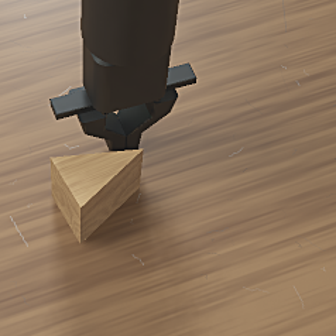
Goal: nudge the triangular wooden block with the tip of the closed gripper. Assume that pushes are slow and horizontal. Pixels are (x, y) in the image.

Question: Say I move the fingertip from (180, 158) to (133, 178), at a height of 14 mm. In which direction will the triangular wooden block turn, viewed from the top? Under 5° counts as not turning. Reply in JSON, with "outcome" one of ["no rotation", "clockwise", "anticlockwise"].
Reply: {"outcome": "no rotation"}
